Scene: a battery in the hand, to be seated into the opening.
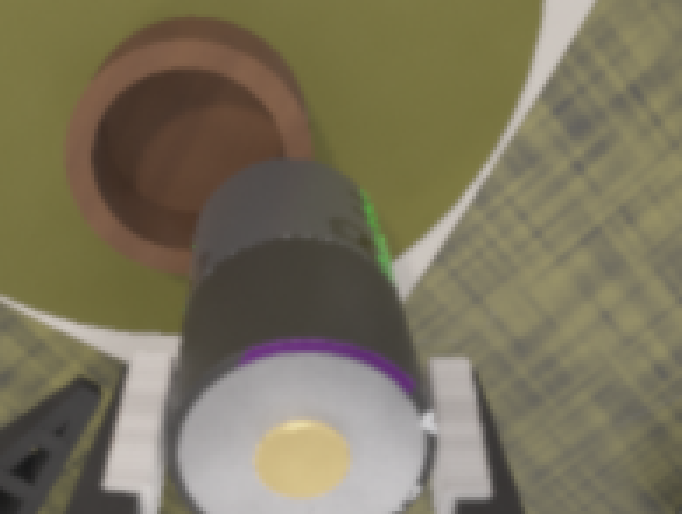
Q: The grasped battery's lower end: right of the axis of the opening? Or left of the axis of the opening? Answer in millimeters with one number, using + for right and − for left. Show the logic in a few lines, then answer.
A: Tip at [288, 245], opening at [187, 162]
Gap along the axis ≈ 0.2 mm
Pushed straight in, it lands at [288, 244]
Its miss has a component of 104.6 px right
Scale that way ≈ 5.77 px/mm
Offset = 104.6 / 5.77 = 18.1 mm
Final answer: 18.1

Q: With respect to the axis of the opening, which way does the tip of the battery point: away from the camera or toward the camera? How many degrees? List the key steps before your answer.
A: Tip at [288, 245]
50 mm back along its center line: [299, 406]
If it were straight, that would be at [298, 406]
The difference has a component of 0.0 px toward the camera
At about 6.29 px/mm, that's 0.0 / 6.29 = 0.0 mm
Its rear end leans asin(0.0 / 50) = 0° that way
Final answer: 0°

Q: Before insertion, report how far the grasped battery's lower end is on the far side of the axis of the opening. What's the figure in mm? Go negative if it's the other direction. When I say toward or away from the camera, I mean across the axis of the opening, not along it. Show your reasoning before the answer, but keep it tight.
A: Tip at [288, 245], opening at [187, 162]
Gap along the axis ≈ 0.2 mm
Pushed straight in, it lands at [288, 244]
Its miss has a component of 77.2 px away from the camera
Scale that way ≈ 5.32 px/mm
Offset = 77.2 / 5.32 = 14.5 mm
Final answer: 14.5

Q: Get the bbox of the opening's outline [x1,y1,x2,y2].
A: [91, 68, 284, 250]

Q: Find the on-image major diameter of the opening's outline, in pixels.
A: 194 px

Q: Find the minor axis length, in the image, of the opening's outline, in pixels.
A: 181 px

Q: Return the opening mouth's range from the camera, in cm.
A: 16.6 cm
